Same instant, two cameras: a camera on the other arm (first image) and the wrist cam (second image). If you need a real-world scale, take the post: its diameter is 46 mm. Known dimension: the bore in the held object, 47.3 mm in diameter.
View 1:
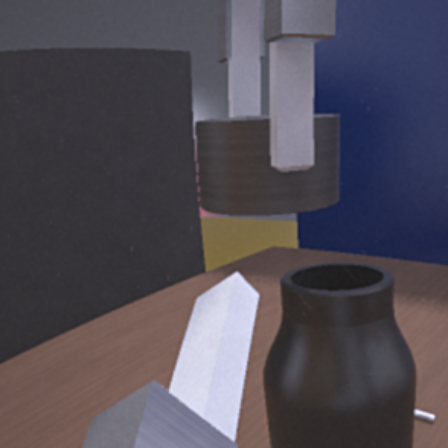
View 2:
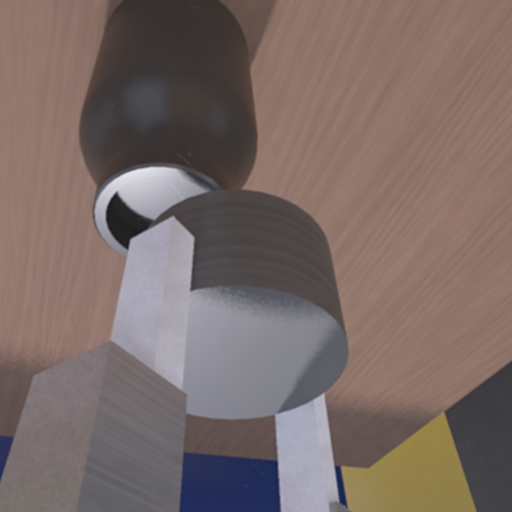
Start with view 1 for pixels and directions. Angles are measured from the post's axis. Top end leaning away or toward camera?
toward
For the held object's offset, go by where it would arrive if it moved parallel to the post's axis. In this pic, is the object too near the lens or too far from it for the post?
Too near
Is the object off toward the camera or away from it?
toward
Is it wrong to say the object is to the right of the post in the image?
Yes
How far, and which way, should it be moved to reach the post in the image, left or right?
25 mm right
